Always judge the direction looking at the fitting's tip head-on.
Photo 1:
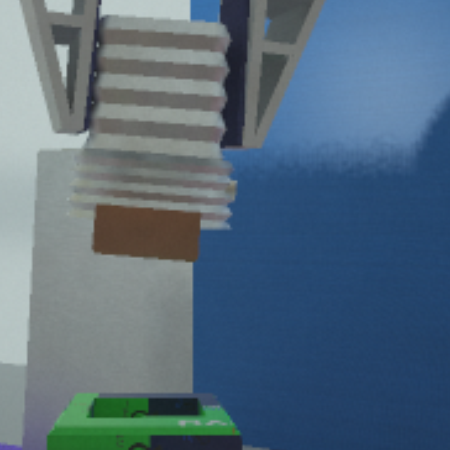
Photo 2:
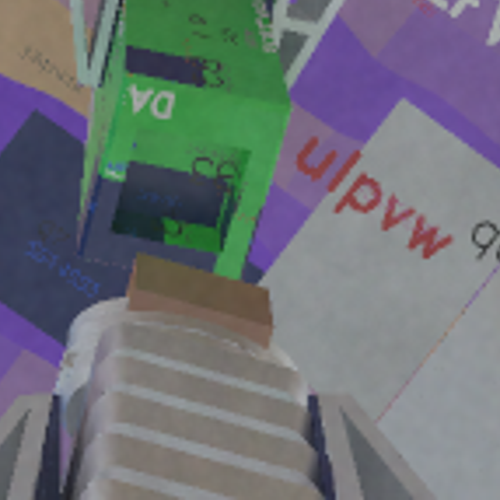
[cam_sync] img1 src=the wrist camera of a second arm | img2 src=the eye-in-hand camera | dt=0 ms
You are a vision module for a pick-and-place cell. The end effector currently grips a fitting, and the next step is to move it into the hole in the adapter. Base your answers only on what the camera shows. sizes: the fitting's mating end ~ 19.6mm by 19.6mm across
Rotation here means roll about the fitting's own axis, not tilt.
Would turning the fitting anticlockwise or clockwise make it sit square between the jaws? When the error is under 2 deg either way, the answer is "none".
Clockwise

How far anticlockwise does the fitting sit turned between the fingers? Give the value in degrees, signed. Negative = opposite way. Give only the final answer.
16
